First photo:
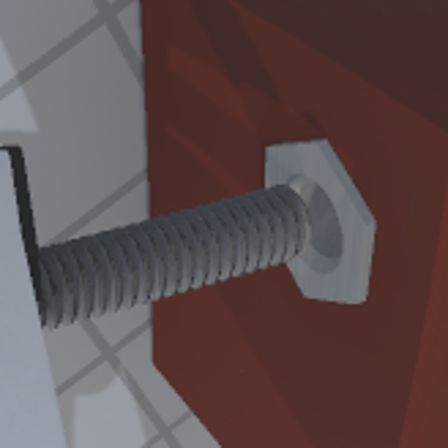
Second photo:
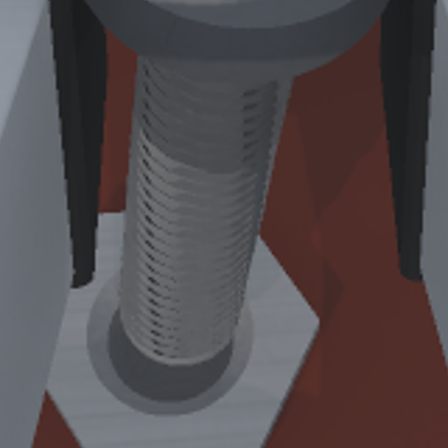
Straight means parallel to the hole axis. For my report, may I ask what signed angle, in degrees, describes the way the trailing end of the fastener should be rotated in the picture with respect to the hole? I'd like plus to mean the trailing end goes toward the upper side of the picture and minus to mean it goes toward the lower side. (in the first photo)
-4°
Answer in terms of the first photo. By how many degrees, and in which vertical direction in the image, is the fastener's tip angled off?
4° down
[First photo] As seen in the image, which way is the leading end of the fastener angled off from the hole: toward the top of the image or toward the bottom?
bottom
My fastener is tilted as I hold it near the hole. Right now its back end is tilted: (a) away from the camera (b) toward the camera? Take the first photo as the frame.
b
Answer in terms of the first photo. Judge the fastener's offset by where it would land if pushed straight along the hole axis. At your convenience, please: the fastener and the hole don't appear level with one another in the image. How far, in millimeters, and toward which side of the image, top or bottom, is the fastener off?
Toward the top, 1.3 mm
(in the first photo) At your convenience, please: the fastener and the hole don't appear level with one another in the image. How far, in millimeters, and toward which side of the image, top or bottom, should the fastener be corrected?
Toward the bottom, 1.3 mm
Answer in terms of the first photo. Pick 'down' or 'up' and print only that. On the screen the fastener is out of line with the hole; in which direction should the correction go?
down
